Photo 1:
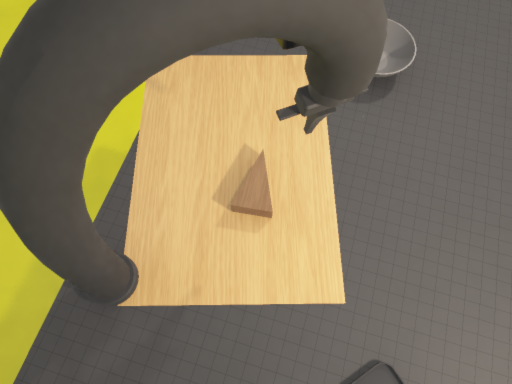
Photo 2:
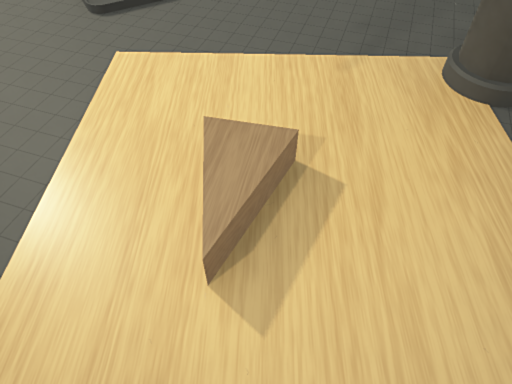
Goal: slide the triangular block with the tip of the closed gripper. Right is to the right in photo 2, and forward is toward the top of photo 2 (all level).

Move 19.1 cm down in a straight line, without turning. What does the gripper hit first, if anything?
Nothing
